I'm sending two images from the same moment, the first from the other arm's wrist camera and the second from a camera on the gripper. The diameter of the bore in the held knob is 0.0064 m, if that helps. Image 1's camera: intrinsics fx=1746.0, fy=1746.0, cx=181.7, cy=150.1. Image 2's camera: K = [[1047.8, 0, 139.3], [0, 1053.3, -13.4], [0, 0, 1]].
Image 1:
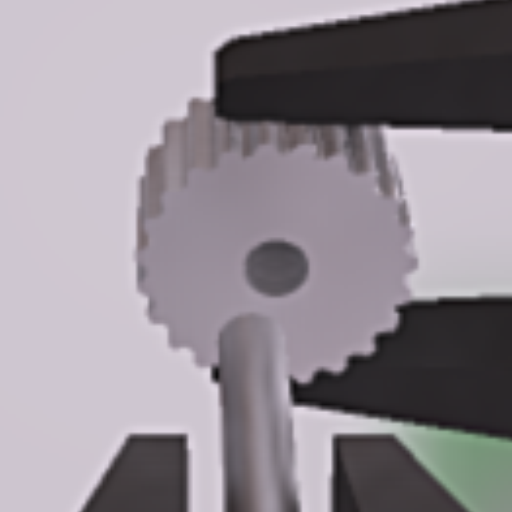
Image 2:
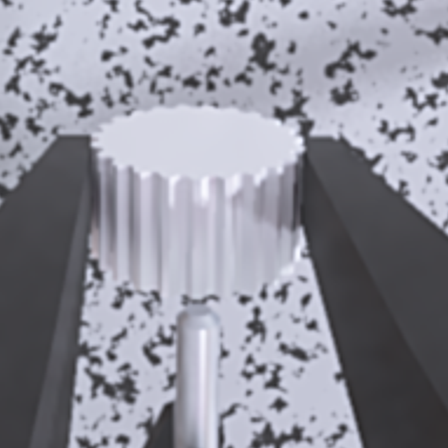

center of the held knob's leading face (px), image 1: (276, 268)
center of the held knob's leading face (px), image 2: (195, 248)
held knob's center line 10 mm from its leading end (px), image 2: (195, 176)
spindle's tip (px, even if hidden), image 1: (250, 333)
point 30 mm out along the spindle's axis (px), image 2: (200, 100)
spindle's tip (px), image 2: (198, 309)
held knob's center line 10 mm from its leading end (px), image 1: (271, 218)
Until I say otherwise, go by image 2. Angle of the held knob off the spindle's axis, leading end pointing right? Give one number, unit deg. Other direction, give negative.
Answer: 0
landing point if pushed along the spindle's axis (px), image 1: (281, 327)
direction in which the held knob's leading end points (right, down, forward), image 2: [0.00, 0.98, 0.21]
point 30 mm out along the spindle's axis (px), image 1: (241, 179)
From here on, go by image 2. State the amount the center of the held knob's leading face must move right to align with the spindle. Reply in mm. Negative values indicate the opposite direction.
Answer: +1
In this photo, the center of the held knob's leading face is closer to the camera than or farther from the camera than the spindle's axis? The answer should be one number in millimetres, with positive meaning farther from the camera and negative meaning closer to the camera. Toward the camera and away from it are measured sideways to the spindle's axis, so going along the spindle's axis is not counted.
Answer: -3
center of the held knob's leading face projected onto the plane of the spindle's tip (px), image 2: (194, 320)
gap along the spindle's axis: 10 mm
